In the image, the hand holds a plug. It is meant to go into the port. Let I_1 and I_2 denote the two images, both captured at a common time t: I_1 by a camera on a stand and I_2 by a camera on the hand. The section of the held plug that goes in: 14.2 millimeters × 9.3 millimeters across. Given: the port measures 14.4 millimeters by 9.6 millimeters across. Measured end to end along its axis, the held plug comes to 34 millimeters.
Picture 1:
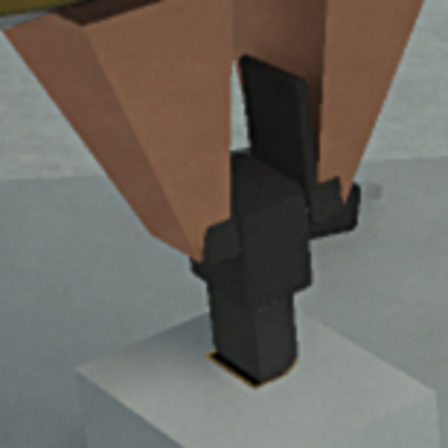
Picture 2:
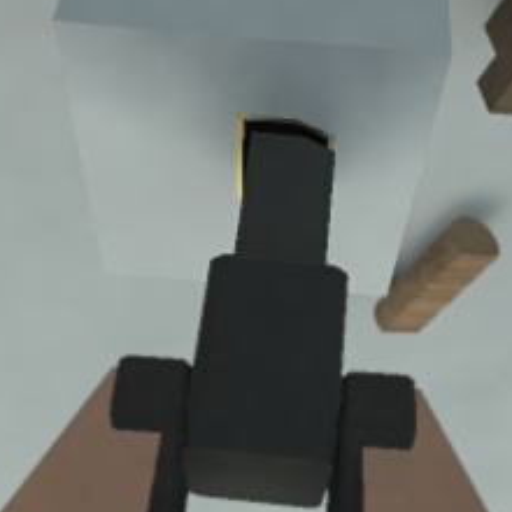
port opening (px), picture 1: [254, 360]
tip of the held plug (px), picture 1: [259, 355]
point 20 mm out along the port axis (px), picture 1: [242, 258]
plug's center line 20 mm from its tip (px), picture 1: [249, 257]
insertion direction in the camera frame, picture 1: [0.08, 0.86, 0.50]
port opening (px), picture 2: [283, 161]
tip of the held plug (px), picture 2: [291, 169]
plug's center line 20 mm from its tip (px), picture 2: [272, 335]
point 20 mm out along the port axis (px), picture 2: [269, 320]
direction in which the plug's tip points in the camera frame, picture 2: [0.09, -0.80, 0.59]
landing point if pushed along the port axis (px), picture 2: [292, 163]
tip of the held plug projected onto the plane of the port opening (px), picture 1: [260, 359]

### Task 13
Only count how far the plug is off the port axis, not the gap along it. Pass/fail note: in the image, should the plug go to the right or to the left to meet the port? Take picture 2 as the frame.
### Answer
To the left

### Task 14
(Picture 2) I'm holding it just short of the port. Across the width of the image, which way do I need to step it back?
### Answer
To the left.

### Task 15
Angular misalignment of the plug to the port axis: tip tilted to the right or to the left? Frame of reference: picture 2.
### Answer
right

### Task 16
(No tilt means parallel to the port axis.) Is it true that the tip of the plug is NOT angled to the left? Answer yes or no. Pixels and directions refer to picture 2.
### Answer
yes

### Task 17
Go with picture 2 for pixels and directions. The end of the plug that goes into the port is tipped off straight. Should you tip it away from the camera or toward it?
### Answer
away

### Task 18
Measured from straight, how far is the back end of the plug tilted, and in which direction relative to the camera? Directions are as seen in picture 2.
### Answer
4°, away from the camera
